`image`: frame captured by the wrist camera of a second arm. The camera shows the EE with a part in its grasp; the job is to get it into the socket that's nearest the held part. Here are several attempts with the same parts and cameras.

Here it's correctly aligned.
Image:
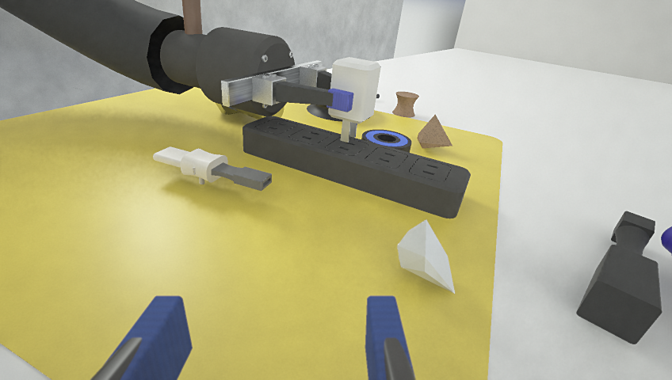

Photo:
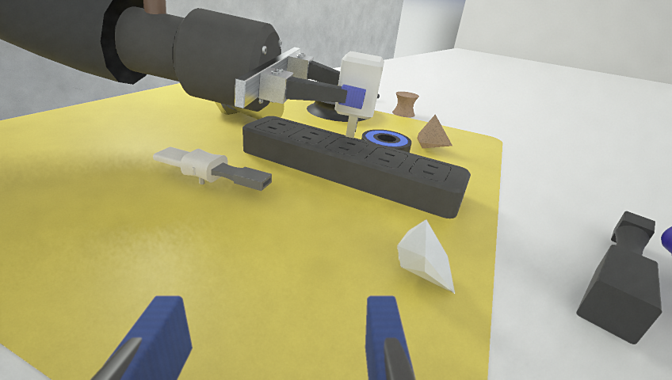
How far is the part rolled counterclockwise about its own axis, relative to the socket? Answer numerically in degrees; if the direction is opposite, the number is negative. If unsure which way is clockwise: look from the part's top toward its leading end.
17
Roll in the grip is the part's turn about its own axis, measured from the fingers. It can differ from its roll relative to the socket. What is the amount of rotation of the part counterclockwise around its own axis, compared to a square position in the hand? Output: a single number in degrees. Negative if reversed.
0
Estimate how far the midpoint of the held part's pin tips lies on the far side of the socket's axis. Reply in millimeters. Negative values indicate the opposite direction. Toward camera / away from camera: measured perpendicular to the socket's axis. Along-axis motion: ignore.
1.5

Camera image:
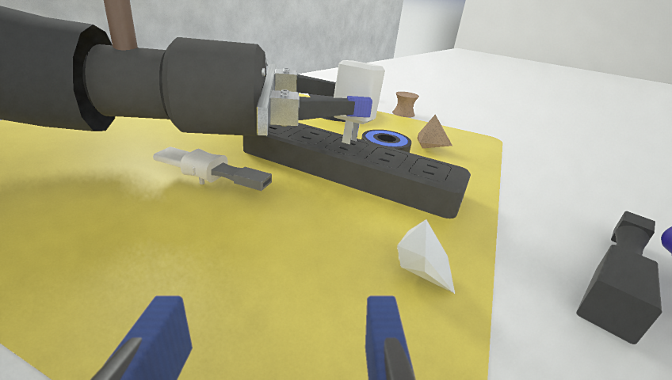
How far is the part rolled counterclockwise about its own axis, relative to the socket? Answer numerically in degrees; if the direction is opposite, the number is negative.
2
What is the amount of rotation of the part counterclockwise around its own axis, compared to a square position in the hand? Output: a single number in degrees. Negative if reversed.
-32
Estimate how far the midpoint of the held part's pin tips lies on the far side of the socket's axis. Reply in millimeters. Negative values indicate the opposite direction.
-2.8
